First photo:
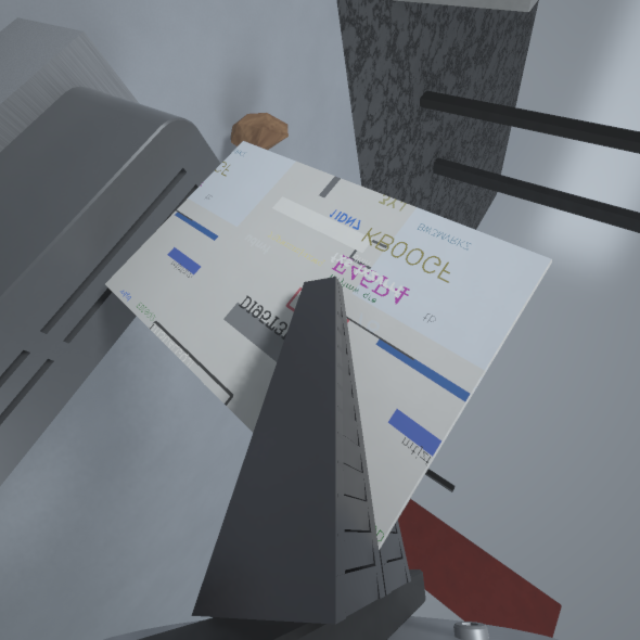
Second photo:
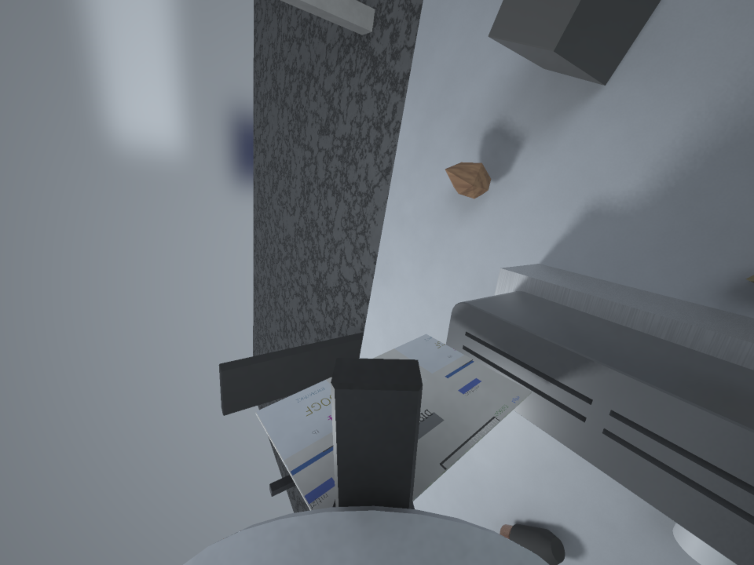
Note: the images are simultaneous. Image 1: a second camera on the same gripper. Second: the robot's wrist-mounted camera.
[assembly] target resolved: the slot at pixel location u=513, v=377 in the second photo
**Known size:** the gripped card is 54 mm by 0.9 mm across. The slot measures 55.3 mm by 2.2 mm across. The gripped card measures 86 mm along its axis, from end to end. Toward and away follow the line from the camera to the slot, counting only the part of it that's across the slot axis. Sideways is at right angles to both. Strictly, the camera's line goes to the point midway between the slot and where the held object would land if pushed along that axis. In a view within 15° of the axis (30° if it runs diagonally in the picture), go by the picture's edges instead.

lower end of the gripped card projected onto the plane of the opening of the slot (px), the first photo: [162, 200]
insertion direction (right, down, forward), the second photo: [0.83, -0.09, 0.56]
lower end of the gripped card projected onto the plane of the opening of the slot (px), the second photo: [481, 355]
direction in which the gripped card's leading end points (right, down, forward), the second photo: [0.77, -0.20, 0.60]
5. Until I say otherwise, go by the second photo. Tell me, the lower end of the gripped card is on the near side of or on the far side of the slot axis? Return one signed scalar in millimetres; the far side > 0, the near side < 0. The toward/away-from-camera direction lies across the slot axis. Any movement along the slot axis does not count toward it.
+10.3
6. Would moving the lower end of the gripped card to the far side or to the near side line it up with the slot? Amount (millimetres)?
near side, 10.3 mm
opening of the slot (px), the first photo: [119, 245]
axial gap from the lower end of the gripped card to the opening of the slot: 7.1 mm
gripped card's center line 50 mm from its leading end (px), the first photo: [309, 289]
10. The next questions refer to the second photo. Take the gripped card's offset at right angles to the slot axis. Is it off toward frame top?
Yes
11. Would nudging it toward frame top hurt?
Yes
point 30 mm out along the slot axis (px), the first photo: [194, 290]
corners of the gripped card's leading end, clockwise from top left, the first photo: [239, 144], [241, 146], [111, 281], [108, 279]
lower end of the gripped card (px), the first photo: [179, 208]
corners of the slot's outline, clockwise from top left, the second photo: [463, 345], [585, 417], [584, 422], [462, 349]
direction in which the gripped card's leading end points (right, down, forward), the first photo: [-0.73, -0.38, 0.57]
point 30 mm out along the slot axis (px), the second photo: [466, 399]
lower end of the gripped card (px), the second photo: [471, 359]
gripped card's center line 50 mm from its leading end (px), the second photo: [387, 410]
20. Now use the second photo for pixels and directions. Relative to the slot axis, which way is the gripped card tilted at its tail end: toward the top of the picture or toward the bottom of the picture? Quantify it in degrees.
down, 7.5°
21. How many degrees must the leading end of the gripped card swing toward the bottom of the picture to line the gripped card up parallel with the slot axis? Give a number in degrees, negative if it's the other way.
+7.5
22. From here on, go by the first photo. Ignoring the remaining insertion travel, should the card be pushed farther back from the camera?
No.
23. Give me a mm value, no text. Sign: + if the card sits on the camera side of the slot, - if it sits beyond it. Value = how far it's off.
-4.4
